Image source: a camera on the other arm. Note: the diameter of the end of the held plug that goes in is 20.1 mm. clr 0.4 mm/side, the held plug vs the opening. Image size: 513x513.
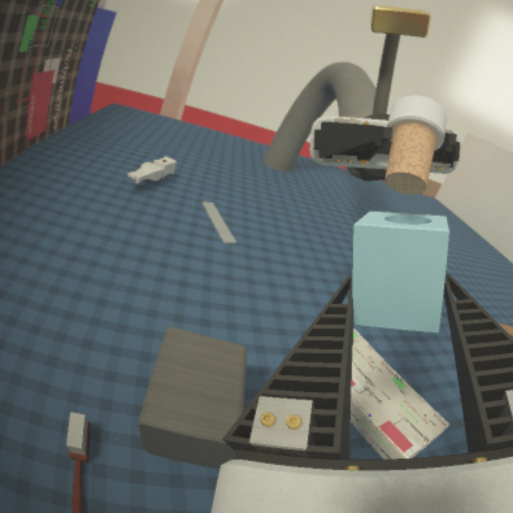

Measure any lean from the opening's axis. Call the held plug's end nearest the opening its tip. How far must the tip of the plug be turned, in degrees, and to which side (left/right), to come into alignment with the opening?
6.9 degrees, right

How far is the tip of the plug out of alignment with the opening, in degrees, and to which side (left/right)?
6.9 degrees, left

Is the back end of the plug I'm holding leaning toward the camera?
No.

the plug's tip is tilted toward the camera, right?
yes

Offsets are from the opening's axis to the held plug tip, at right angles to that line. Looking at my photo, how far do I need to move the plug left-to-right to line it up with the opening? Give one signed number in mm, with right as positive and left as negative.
+2 mm

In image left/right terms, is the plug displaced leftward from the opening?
Yes

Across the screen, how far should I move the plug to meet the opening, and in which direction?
2 mm to the right
